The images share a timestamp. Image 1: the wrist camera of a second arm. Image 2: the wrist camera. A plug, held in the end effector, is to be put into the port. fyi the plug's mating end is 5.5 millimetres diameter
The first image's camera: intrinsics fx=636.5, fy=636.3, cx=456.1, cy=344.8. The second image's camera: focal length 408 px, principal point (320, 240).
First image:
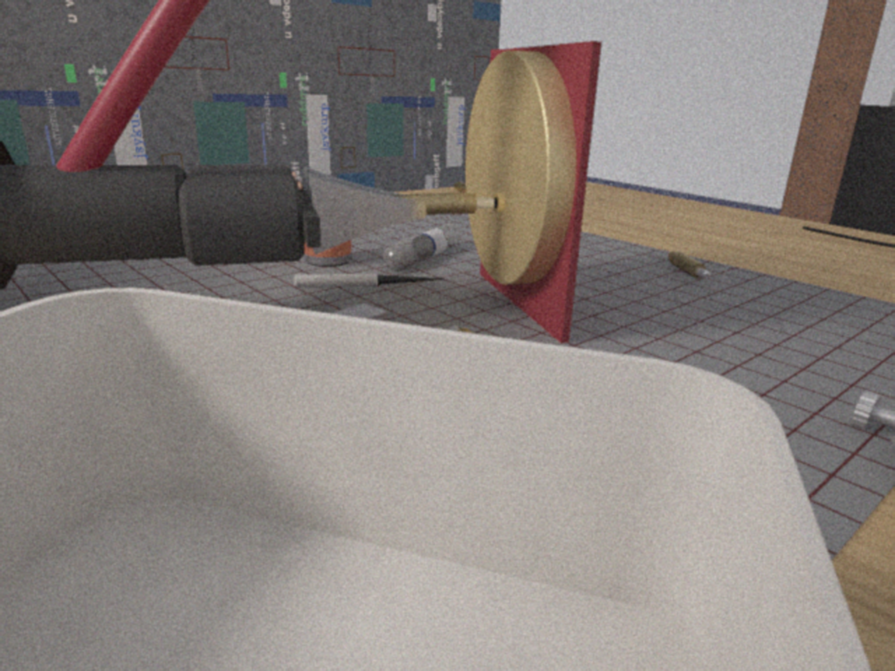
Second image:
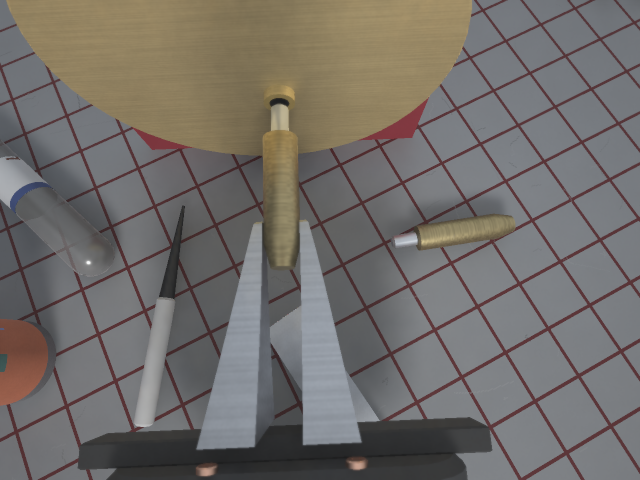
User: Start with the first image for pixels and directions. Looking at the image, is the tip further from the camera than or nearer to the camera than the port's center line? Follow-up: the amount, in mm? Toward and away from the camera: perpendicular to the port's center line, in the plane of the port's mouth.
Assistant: 0.0 mm
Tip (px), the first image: (493, 202)
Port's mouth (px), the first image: (495, 202)
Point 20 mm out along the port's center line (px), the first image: (459, 203)
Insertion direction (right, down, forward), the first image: [0.95, -0.08, 0.29]
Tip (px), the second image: (279, 107)
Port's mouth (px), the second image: (279, 103)
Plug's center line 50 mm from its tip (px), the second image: (282, 262)
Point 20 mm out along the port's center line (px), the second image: (280, 161)
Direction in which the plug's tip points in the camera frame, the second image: [-0.04, -0.97, 0.25]
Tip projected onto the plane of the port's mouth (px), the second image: (279, 103)
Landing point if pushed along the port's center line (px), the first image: (495, 202)
